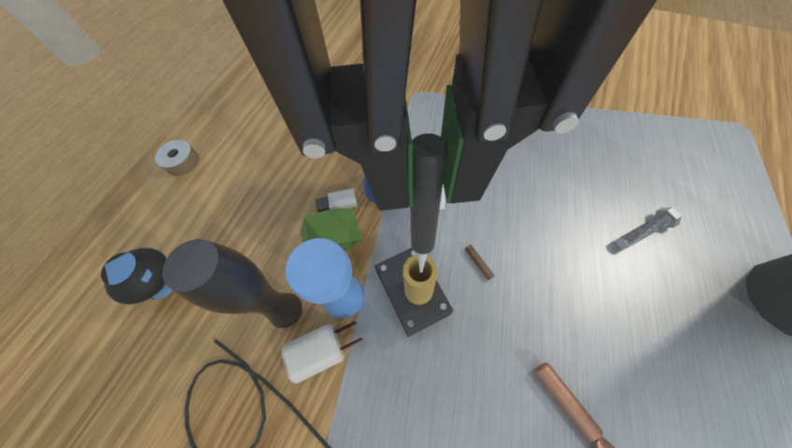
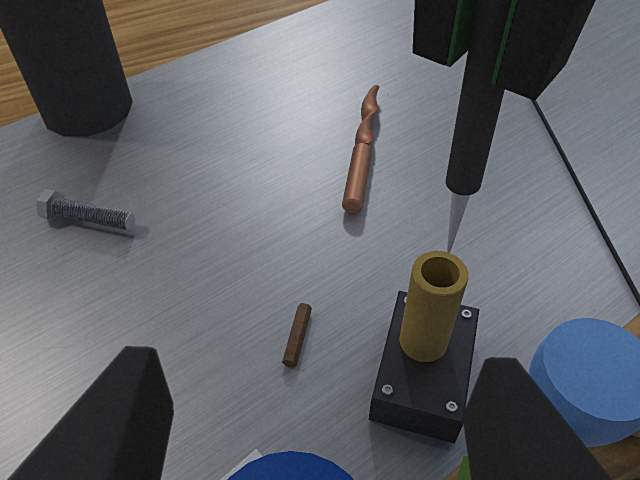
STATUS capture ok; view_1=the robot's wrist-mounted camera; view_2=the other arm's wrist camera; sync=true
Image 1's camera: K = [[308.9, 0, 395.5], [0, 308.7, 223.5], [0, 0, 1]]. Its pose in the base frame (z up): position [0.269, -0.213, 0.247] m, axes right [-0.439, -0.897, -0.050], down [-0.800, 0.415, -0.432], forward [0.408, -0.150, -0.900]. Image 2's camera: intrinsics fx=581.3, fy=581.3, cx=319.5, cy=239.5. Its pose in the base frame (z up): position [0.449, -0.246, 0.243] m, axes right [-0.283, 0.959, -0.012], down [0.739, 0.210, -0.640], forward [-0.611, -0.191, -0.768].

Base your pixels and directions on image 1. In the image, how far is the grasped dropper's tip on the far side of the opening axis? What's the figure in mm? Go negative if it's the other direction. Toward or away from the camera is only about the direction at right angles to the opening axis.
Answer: -3.3

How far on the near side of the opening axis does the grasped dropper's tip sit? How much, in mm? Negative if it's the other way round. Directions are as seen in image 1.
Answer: +3.3

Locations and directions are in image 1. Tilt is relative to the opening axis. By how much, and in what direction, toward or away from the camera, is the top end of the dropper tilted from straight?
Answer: 3° away from the camera
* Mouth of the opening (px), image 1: (420, 270)
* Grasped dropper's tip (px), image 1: (421, 271)
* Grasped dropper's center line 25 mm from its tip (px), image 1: (422, 253)
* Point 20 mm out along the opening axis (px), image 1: (421, 259)
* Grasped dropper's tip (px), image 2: (448, 251)
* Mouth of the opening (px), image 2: (440, 271)
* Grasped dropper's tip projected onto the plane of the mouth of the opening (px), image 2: (445, 266)
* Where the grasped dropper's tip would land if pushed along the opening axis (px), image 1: (420, 275)
